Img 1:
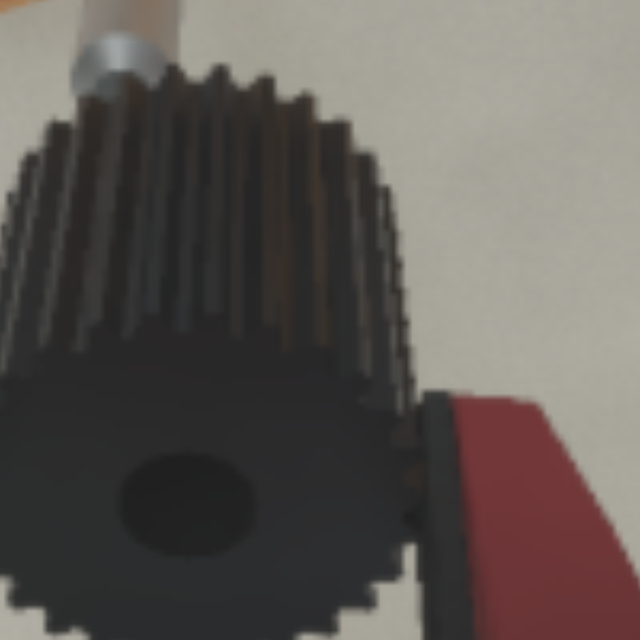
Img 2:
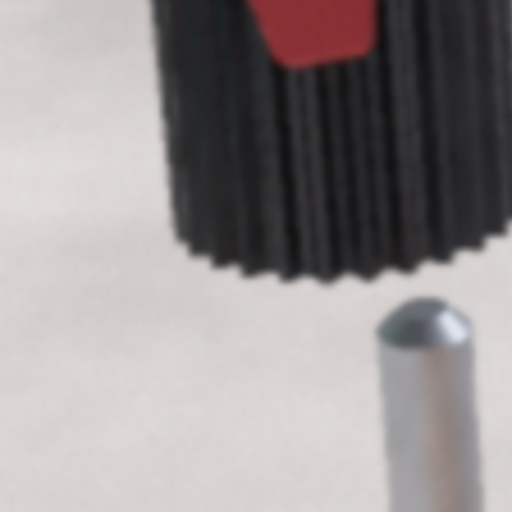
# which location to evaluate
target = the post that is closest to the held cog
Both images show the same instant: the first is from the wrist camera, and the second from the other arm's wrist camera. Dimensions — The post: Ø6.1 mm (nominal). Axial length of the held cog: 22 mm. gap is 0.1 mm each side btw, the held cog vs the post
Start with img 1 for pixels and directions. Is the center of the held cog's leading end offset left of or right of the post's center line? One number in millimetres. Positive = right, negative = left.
+5
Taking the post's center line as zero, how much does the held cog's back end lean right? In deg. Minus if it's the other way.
-0.3
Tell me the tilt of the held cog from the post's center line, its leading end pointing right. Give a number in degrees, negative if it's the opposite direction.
+0.3
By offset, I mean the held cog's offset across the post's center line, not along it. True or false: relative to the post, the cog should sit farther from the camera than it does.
False
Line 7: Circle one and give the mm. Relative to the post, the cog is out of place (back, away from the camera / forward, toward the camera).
Back, away from the camera, 4 mm
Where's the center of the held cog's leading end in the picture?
x=200, y=241
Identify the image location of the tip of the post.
x=122, y=95
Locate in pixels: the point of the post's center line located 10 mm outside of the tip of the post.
x=111, y=187
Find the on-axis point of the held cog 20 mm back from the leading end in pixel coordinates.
x=188, y=481
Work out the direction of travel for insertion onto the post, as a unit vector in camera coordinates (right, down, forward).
[0.03, -0.64, 0.77]
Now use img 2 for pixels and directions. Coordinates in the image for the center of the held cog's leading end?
x=351, y=210
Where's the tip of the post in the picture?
x=422, y=308
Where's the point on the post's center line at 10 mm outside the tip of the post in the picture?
x=412, y=159
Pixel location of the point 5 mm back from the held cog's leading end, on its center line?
x=344, y=132
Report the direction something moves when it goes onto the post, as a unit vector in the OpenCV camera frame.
[0.05, 0.95, 0.30]
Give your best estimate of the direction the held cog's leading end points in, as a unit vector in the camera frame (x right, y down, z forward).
[0.05, 0.95, 0.29]
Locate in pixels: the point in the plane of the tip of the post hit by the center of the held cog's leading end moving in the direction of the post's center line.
x=361, y=346
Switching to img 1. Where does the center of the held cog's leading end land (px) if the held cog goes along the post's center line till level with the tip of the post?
x=203, y=157
